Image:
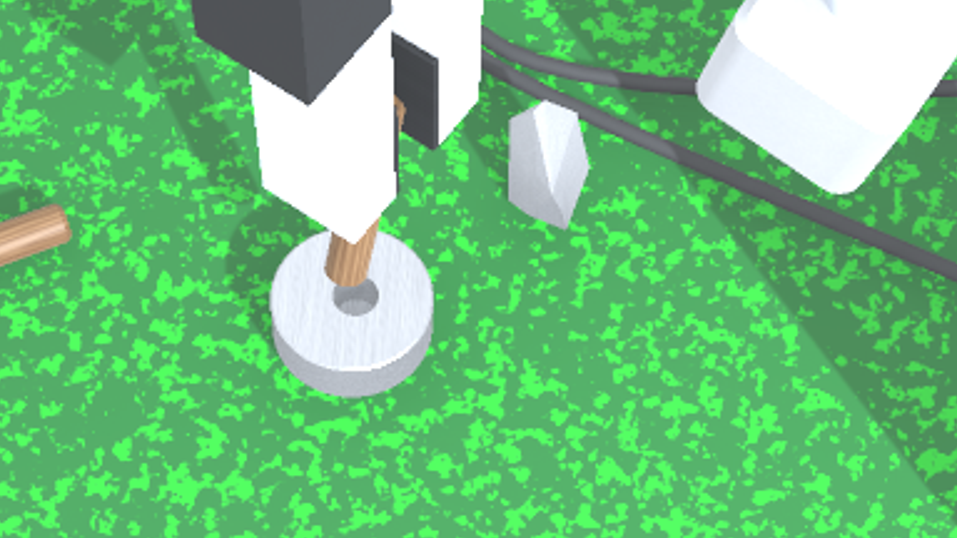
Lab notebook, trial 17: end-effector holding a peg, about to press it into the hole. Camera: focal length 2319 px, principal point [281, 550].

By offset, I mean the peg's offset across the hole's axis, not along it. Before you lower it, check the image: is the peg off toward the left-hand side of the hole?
Yes

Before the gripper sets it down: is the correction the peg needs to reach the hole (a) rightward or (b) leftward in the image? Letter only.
a

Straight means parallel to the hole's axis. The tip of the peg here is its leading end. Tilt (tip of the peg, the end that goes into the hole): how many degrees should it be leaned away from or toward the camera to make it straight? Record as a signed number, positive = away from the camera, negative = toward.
12.5°

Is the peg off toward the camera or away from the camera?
toward the camera

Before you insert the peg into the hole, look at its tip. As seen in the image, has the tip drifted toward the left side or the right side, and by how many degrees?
The left side, 9.4 degrees

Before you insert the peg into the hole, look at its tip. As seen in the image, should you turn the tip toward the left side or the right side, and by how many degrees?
The right side, 9.4 degrees

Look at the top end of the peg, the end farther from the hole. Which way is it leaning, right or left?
Right
